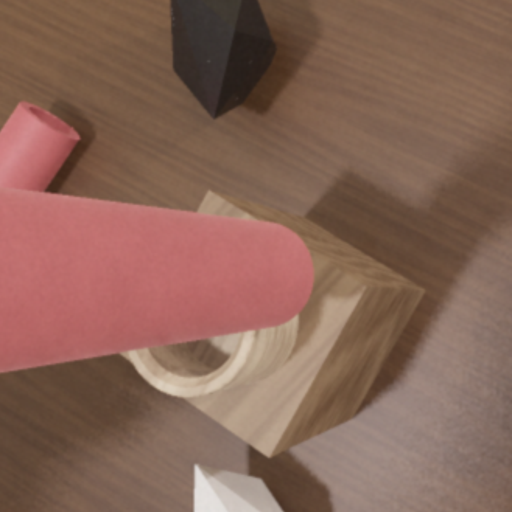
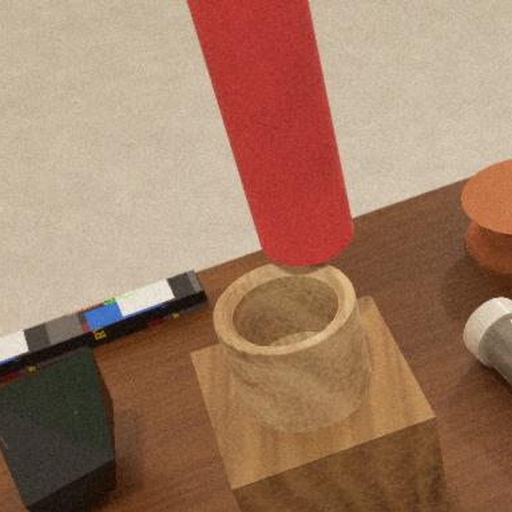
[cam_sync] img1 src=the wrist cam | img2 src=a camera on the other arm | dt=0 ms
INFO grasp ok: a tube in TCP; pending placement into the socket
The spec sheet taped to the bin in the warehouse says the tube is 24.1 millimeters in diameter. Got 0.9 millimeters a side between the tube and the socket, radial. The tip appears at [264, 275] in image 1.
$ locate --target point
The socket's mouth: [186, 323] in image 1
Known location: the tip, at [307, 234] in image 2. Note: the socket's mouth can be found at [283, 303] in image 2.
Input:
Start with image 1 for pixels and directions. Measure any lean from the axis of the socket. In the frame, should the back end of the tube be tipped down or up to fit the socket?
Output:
up
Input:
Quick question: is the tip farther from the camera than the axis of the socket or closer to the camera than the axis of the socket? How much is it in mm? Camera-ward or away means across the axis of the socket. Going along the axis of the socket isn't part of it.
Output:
closer, 20.7 mm
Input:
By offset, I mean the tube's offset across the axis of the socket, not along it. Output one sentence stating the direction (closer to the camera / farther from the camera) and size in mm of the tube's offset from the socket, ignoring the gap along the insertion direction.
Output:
The tube is 20.7 mm closer to the camera.
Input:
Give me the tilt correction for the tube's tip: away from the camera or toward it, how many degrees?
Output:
Away from the camera, 2°
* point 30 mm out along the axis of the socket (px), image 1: [111, 327]
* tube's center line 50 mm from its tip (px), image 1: [134, 277]
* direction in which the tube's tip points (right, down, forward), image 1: [0.28, 0.01, 0.96]
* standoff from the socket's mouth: 2.7 mm
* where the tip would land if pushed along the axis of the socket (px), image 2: [309, 243]
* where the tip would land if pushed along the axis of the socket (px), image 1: [268, 275]
